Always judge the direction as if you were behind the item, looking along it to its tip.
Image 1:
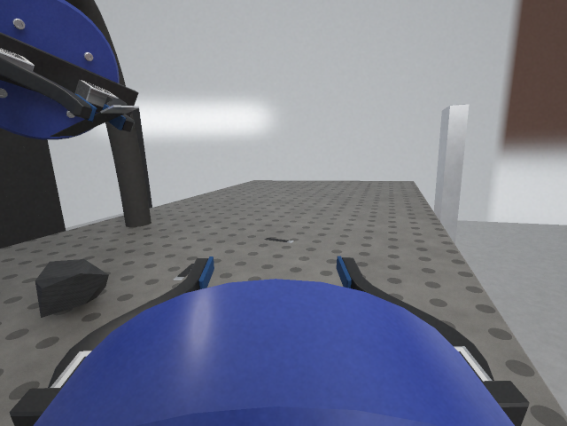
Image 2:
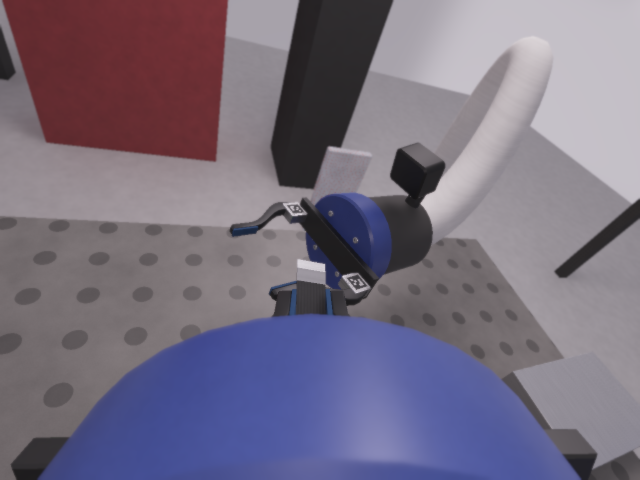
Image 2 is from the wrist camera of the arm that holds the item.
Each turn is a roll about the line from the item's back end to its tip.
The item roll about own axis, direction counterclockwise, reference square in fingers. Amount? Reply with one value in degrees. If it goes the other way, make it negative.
-19

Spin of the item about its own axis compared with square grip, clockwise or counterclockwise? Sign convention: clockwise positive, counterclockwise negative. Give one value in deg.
19
